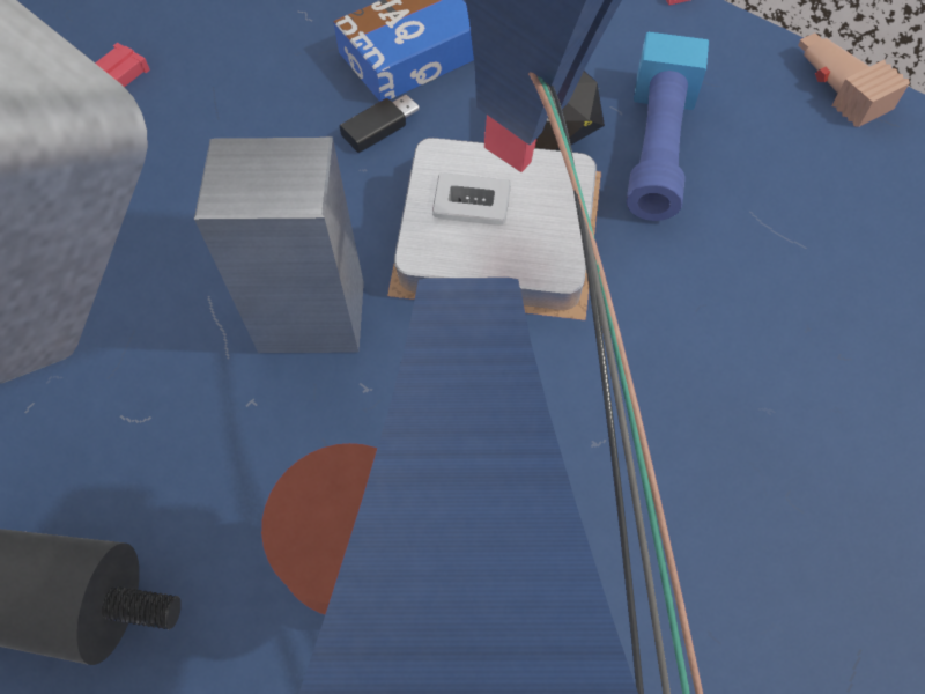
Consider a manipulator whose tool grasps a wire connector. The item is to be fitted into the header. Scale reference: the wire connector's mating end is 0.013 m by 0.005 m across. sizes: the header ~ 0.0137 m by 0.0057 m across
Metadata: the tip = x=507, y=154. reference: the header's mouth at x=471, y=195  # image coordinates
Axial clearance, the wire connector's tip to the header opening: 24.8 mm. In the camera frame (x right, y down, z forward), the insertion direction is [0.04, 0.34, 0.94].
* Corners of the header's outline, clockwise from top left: x=450, y=185, x=495, y=189, x=493, y=206, x=447, y=201
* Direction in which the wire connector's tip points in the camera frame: [-0.03, 0.36, 0.93]
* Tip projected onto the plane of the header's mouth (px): x=506, y=201
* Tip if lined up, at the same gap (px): x=469, y=149

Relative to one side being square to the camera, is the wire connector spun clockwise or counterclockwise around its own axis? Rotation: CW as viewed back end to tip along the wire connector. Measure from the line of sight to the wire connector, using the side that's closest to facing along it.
Clockwise

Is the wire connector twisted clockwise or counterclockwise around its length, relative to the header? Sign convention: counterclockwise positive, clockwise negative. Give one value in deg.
-30

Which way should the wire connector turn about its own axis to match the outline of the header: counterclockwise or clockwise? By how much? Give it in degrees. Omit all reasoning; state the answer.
Counterclockwise, 30°
